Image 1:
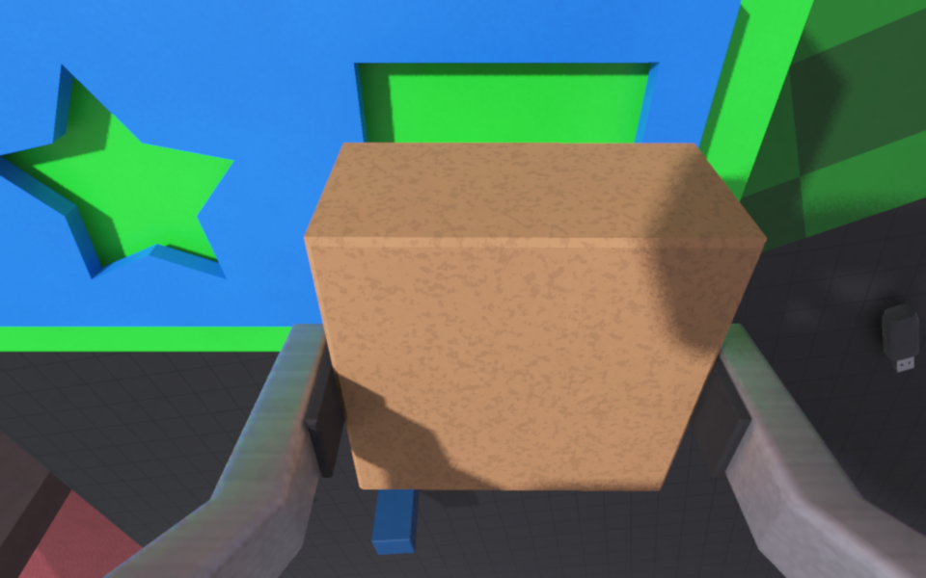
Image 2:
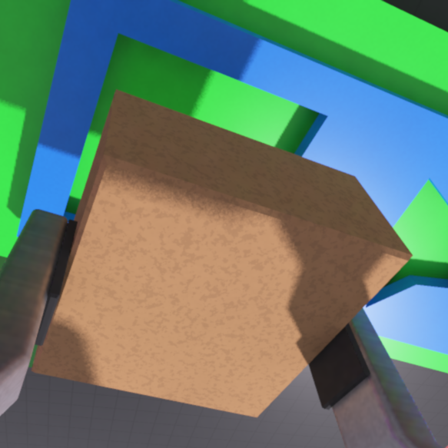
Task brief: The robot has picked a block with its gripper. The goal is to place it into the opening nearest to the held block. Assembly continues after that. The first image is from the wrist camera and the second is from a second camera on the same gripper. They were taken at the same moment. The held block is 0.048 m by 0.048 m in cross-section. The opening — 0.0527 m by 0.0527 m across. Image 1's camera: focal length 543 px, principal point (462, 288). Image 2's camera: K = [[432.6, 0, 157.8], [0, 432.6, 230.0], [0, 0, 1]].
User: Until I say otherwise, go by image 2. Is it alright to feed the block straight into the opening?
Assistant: Yes. It's lined up and straight, so guide it straight in.
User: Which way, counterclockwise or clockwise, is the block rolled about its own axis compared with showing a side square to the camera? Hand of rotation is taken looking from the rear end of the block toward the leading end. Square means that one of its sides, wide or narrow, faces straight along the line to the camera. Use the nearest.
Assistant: Clockwise
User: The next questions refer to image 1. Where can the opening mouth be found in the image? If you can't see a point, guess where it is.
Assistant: (500, 197)
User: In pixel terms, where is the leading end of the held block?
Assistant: (509, 277)
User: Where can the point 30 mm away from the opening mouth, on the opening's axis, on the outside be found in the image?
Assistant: (509, 291)
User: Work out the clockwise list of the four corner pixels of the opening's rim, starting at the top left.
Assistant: (353, 62), (659, 62), (608, 296), (382, 296)
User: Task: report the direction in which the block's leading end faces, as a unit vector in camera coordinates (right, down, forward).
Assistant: [0.01, -0.63, 0.77]
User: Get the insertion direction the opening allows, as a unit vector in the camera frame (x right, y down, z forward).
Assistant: [0.00, -0.63, 0.77]
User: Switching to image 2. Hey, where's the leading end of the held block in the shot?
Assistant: (190, 232)
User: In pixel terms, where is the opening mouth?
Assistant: (184, 172)
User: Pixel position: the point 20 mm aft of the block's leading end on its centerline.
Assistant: (198, 301)
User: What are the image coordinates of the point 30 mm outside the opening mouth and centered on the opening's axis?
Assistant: (191, 245)
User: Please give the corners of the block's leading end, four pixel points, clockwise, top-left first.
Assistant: (119, 93), (348, 176), (238, 325), (58, 279)
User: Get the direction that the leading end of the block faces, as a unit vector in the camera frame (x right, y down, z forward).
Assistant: [-0.01, -0.61, 0.79]
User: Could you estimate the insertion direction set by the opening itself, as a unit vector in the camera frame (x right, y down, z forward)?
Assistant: [-0.01, -0.61, 0.80]
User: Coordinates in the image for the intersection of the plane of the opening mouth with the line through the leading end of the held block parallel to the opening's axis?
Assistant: (184, 171)
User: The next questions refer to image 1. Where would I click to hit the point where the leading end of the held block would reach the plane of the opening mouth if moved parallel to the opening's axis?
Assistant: (500, 198)
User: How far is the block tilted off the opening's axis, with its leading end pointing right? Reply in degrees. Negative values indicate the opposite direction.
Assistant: 0
